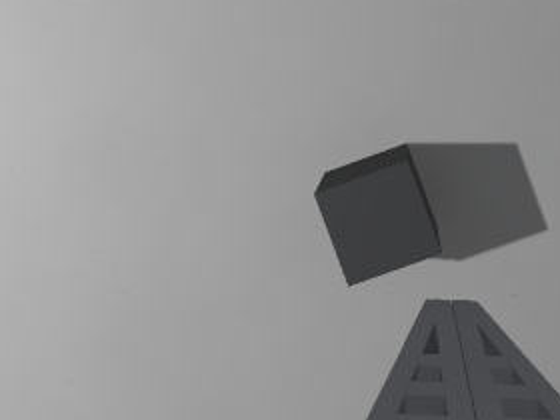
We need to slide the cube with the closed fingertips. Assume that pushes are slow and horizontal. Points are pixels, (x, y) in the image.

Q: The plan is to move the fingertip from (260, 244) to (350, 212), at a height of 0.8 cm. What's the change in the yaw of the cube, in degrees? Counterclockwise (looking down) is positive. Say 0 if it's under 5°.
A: 0
